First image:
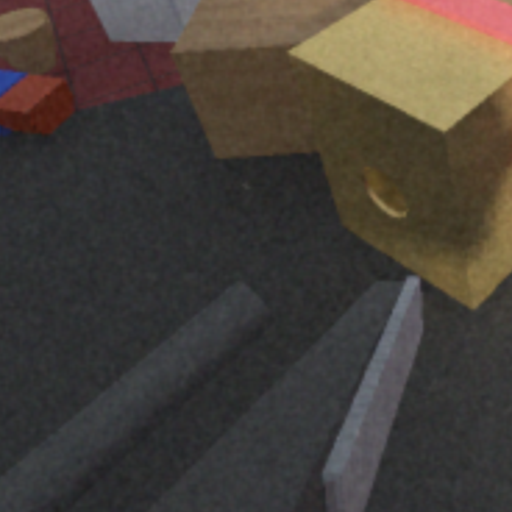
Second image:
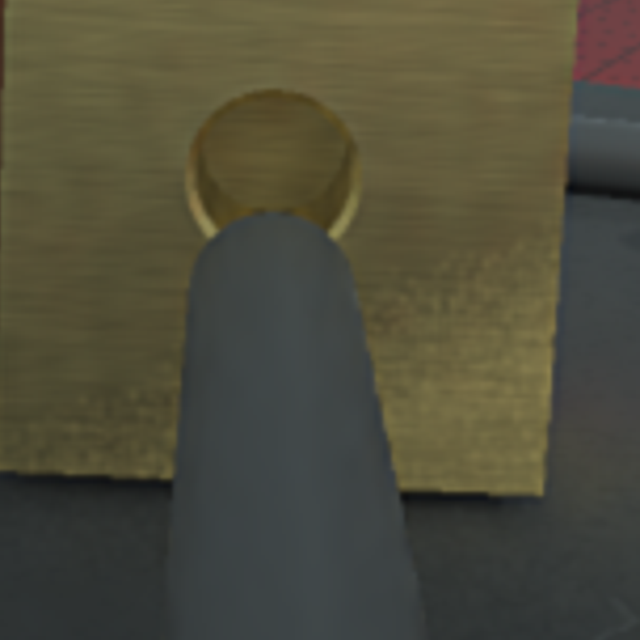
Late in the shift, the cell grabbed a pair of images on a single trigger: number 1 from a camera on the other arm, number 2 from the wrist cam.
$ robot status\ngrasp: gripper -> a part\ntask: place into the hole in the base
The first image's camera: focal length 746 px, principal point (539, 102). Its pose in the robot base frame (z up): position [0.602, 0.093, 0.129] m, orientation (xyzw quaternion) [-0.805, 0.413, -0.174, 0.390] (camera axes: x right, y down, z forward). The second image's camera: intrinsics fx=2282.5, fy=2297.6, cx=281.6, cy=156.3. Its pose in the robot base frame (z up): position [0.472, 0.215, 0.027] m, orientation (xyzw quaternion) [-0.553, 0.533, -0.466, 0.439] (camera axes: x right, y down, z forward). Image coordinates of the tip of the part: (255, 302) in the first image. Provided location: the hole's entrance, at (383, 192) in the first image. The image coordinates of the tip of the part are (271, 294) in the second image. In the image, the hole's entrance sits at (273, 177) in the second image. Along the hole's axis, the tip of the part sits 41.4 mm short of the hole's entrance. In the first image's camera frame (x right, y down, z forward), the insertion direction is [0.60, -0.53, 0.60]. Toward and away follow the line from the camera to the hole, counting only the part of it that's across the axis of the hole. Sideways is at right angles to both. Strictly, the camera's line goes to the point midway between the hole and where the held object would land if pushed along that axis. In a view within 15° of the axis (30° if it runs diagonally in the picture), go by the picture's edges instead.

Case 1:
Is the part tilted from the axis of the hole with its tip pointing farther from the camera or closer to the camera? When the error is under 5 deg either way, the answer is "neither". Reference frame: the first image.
neither

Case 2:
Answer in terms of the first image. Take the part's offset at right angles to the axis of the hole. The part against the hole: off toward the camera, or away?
away

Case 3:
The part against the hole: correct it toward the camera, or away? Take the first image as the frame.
toward the camera

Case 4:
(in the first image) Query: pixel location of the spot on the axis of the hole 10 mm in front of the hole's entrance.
(355, 215)

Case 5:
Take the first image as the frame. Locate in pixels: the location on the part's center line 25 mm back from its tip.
(159, 385)

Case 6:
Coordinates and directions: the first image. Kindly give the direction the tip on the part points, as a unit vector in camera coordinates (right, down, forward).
[0.58, -0.54, 0.60]

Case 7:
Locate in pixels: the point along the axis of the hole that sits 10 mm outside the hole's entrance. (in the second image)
(273, 198)

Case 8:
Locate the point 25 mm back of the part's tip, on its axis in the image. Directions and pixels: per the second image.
(278, 390)

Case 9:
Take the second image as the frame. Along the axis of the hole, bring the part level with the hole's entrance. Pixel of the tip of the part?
(272, 189)

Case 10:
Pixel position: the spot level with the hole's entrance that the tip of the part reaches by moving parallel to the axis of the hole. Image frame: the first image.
(384, 195)

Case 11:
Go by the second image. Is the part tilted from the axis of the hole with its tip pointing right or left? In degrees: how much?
1 deg left
